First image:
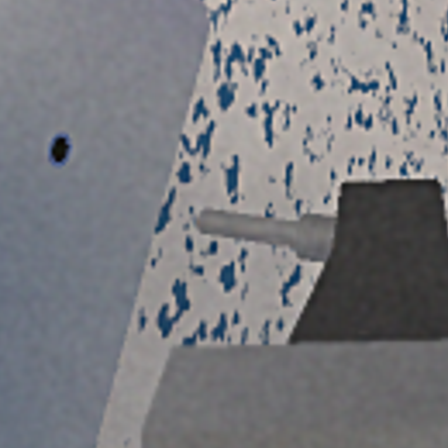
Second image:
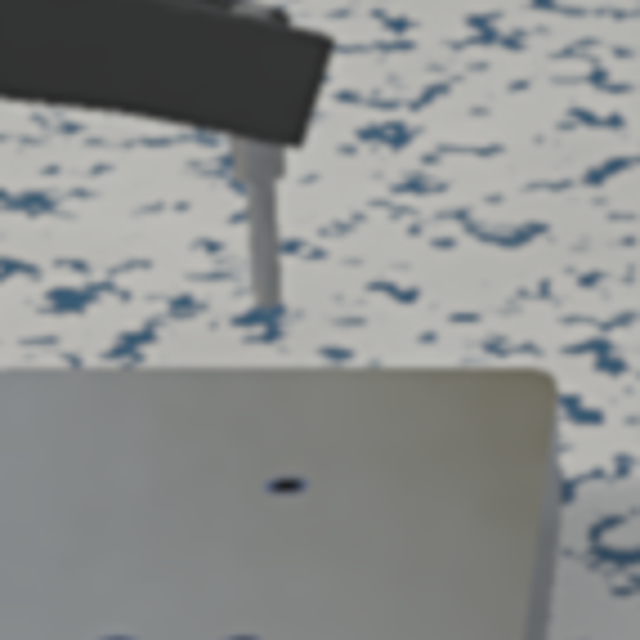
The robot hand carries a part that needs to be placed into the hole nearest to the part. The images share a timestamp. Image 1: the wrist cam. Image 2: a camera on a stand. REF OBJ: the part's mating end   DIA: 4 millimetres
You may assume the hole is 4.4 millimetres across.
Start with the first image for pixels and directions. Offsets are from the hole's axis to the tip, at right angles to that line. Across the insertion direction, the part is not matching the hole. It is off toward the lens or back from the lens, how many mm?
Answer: Toward the lens, 1.4 mm.

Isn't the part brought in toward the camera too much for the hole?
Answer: Yes

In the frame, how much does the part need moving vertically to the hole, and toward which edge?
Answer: 8.1 mm, toward the top edge

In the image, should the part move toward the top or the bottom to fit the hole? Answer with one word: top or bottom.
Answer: top
